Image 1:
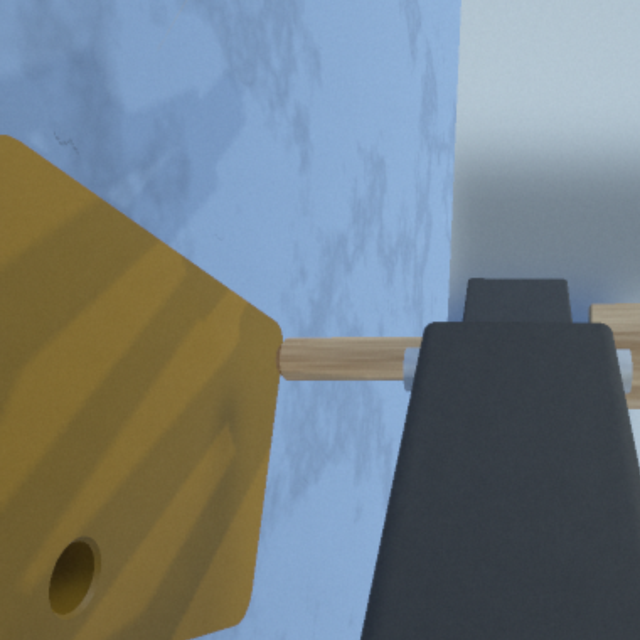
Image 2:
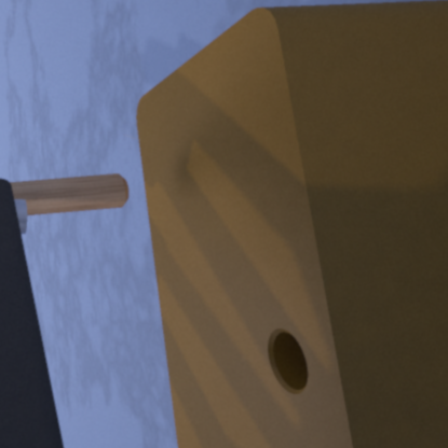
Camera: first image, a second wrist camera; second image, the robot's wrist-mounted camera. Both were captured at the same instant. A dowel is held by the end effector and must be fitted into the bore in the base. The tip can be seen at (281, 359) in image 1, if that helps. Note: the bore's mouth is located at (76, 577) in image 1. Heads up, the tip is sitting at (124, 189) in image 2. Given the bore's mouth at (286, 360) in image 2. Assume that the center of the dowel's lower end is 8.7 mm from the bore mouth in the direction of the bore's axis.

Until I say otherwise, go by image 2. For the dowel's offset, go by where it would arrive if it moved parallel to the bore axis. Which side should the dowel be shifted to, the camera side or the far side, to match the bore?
The camera side, 32.5 mm.

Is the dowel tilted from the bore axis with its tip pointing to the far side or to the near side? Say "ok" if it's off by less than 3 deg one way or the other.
ok

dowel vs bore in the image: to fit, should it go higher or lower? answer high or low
low

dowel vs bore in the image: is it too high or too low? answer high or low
high

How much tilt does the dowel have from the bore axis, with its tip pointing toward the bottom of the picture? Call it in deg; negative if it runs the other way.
-1
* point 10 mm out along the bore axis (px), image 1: (160, 580)
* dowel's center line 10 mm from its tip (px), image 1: (340, 358)
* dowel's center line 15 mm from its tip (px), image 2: (53, 196)
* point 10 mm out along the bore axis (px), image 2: (219, 365)
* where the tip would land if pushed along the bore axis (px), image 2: (165, 187)
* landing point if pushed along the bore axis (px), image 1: (231, 358)
